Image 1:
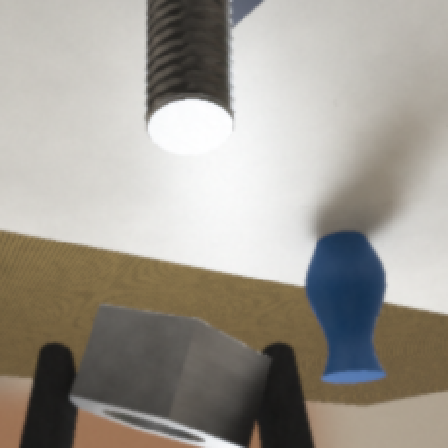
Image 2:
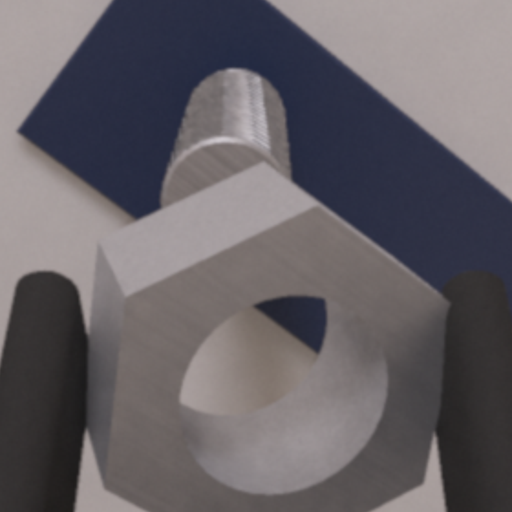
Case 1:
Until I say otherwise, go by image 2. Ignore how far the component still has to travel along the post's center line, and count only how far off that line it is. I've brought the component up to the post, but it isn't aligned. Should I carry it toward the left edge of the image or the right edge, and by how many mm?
The left edge, 2.7 mm
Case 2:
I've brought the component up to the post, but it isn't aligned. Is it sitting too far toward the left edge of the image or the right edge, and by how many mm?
The right edge, 2.7 mm
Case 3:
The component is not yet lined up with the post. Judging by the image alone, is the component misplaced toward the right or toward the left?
Toward the right
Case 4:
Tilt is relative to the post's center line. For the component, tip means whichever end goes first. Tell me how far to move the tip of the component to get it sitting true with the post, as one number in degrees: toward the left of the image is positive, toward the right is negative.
-16°
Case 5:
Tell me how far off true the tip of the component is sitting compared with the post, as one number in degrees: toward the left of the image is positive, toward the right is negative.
16°
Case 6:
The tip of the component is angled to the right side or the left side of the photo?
It is angled to the left side.
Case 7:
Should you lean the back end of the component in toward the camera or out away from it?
away
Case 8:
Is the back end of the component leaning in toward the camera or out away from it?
toward
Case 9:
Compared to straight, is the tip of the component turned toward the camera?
No
